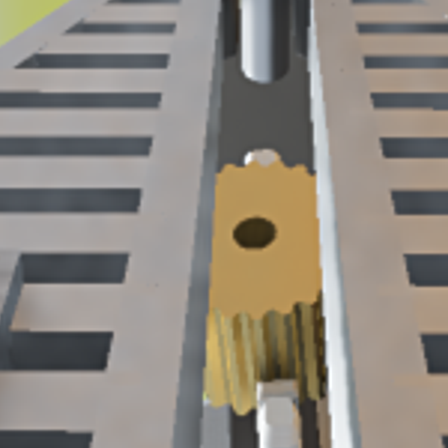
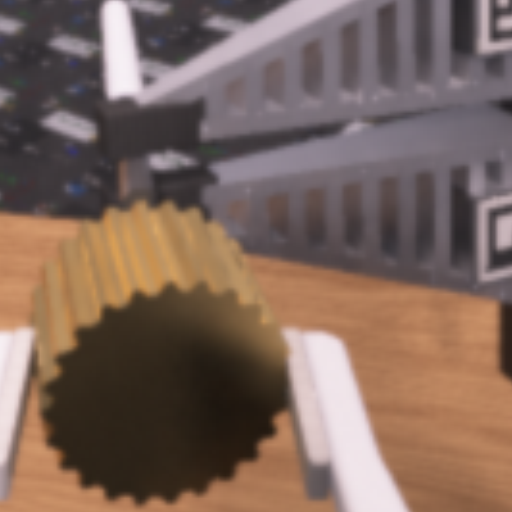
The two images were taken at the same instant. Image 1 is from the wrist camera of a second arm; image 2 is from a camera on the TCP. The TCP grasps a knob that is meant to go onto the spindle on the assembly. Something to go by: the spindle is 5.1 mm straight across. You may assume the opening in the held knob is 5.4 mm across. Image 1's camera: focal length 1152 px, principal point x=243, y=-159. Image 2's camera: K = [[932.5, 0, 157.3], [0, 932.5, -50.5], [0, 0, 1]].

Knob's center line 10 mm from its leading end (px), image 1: x=261, y=293
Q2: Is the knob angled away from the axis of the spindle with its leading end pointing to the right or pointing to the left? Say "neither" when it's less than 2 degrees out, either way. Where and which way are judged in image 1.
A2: Left
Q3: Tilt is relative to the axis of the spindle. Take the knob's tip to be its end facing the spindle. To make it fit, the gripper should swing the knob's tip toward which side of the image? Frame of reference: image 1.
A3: Right
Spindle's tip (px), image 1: x=266, y=65
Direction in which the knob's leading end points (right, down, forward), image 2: [-0.20, -0.23, 0.95]
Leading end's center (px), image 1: x=254, y=233
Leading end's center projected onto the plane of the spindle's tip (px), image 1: x=253, y=57
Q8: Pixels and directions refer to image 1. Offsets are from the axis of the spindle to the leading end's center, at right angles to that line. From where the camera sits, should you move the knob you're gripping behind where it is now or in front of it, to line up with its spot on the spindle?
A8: In front
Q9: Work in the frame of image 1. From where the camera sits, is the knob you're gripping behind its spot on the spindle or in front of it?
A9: Behind
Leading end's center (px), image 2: x=141, y=302
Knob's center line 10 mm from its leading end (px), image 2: x=158, y=359
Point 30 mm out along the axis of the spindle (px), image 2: x=153, y=318
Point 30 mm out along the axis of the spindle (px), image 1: x=266, y=248
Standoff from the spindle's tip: 28.8 mm
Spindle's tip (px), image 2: x=139, y=204
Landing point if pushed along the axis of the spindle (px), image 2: x=130, y=195
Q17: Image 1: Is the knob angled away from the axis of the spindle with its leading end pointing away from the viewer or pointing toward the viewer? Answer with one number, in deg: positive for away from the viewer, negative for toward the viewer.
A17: 7
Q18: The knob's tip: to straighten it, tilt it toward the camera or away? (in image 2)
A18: Away, by 5°.
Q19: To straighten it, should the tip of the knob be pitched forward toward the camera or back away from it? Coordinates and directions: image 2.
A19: The tip should be pitched back away from the camera.
